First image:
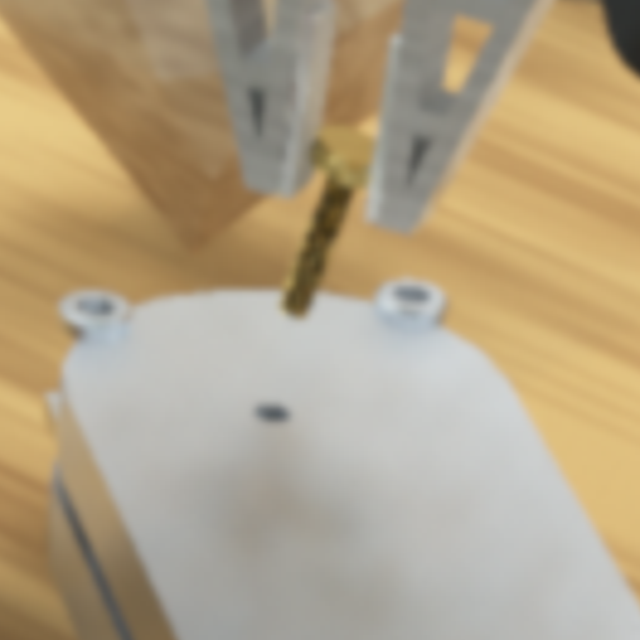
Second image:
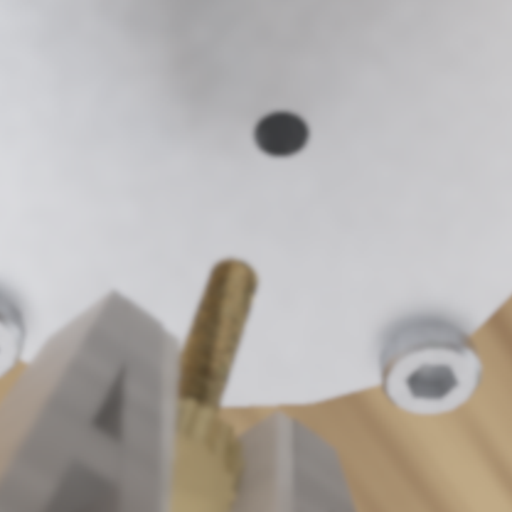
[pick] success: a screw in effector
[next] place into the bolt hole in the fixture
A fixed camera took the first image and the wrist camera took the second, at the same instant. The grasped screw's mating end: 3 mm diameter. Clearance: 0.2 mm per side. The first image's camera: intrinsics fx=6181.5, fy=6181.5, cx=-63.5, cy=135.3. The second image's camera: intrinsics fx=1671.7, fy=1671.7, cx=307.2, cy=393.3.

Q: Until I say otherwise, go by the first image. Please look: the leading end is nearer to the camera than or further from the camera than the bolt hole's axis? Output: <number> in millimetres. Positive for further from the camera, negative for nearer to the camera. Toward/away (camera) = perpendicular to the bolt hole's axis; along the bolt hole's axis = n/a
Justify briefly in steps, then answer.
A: The first image: leading end at (292, 311), bolt hole at (272, 413)
The second image: leading end at (234, 277), bolt hole at (281, 134)
Let g be the gap along the axis, d the offset away from the first image's camera, and s the offset to the right in the first image
s ≈ 0.7 mm
In the first image it looks 9.2 mm out along the axis: 0.87 g + 0.49 d = 9.2
In the second image it looks -3.2 mm across the axis (right is positive): -0.49 d - 0.87 s = -3.2
Solving: g = 7.6 mm, d = 5.3 mm
=> +5.3

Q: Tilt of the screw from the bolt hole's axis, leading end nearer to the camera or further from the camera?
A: Nearer

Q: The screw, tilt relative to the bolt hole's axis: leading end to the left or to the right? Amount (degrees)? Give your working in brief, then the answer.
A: Leading end at (292, 311)
10 mm back along its center line: (329, 214)
If it were straight, that would be at (304, 211)
The difference has a component of 25.4 px to the right
At about 11.39 px/mm, that's 25.4 / 11.39 = 2.2 mm
Its rear end leans asin(2.2 / 10) = 13° that way, so its leading end points to the left
=> 13 deg left
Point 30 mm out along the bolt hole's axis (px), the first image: (307, 111)
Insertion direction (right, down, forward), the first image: [-0.08, 0.89, 0.45]
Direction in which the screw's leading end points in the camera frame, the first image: [-0.30, 0.86, 0.41]
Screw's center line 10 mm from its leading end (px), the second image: (196, 390)
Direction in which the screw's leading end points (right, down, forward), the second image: [0.17, -0.64, 0.75]
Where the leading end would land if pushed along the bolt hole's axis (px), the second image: (232, 195)
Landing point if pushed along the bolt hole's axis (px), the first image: (283, 386)

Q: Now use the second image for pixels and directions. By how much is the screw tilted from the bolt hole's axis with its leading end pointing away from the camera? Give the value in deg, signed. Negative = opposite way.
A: +4

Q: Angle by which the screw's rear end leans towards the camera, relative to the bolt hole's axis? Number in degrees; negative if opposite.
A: +4
